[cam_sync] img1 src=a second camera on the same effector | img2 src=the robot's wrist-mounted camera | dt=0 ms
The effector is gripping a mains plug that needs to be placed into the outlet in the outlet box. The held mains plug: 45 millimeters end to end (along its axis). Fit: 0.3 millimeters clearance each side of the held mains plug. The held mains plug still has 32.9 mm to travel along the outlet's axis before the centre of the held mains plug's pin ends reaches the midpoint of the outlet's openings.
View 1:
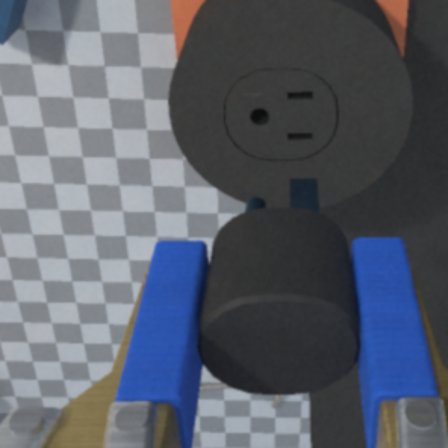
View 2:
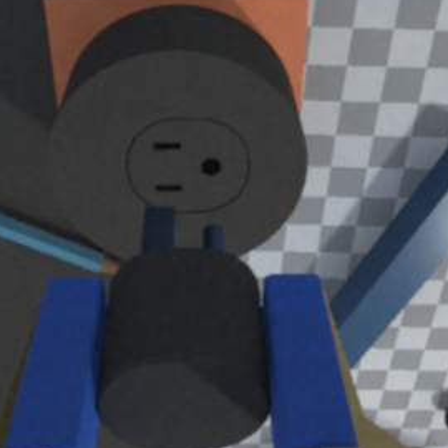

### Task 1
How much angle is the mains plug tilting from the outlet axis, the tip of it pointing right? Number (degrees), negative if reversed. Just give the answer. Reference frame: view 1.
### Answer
0

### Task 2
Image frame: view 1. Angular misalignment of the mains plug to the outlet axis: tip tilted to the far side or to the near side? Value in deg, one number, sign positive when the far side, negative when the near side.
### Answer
+2

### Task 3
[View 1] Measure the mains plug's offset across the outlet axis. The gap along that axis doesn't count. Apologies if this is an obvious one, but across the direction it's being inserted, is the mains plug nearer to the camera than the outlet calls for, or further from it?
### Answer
further

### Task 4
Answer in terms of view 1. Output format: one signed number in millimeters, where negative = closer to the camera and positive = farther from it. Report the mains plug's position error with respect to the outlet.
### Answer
5
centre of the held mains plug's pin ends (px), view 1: (281,203)
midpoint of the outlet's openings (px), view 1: (281,116)
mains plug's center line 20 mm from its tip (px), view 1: (280,259)
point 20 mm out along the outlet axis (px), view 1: (280,155)
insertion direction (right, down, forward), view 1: [-0.01, -0.51, 0.86]
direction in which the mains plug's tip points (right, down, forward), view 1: [-0.01, -0.49, 0.87]
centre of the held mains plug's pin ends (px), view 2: (185,231)
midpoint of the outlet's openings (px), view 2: (188,167)
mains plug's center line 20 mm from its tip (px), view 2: (184,300)
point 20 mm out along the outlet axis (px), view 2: (187,214)
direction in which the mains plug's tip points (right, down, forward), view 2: [-0.01, -0.57, 0.82]
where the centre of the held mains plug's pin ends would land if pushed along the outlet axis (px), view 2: (186,150)
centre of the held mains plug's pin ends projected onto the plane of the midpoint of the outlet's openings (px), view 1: (282,132)
